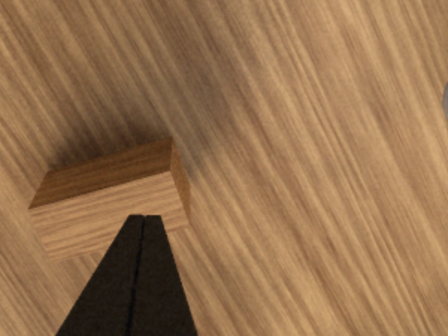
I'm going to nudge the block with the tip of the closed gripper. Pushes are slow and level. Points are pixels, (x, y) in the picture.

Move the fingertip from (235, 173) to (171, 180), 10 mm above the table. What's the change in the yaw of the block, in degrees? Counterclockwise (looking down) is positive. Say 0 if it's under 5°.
0
